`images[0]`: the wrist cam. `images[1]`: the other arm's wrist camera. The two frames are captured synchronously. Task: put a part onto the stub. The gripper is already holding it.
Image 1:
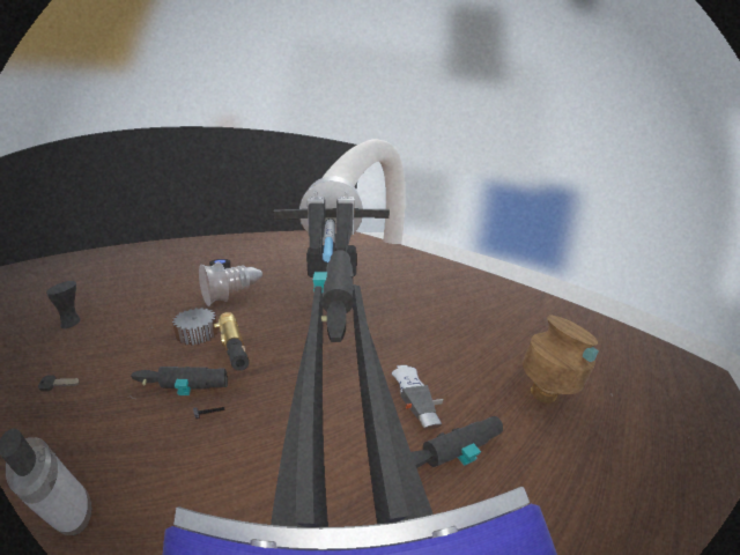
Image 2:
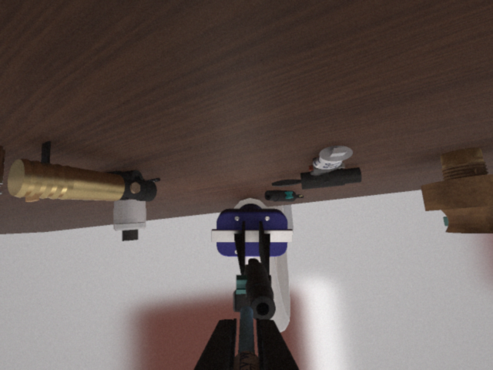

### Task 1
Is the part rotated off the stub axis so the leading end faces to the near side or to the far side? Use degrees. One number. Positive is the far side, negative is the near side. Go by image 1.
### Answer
-1.4
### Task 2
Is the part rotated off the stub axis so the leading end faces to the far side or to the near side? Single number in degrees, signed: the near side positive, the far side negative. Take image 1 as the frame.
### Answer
1.4
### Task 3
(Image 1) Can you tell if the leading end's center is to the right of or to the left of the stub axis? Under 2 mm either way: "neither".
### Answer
right
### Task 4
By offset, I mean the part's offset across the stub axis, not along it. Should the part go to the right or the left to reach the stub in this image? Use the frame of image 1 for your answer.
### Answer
The left
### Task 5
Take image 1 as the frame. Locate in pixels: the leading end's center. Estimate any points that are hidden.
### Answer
(340, 259)
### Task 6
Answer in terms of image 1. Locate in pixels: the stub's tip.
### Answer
(327, 258)
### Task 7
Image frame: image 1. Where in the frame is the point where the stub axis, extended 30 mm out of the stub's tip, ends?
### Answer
(326, 279)
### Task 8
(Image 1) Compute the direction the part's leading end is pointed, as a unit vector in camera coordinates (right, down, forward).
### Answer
[-0.09, -0.48, 0.87]
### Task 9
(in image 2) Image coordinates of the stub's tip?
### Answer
(246, 311)
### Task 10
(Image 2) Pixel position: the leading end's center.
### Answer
(262, 309)
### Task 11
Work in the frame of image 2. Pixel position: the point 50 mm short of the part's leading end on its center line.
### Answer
(255, 272)
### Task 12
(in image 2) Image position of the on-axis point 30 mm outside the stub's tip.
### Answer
(246, 286)
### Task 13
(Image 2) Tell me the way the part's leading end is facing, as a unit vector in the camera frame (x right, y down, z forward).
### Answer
[0.04, 0.02, -1.00]
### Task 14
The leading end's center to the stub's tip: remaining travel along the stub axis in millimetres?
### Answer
2.9 mm
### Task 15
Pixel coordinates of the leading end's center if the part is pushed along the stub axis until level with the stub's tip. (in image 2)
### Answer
(263, 311)
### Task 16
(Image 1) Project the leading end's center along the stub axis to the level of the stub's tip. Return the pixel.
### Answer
(340, 257)
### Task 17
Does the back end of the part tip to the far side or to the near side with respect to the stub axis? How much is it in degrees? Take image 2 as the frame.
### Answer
near side, 1.5°
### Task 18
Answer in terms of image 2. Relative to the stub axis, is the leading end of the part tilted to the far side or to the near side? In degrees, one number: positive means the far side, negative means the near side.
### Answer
1.5
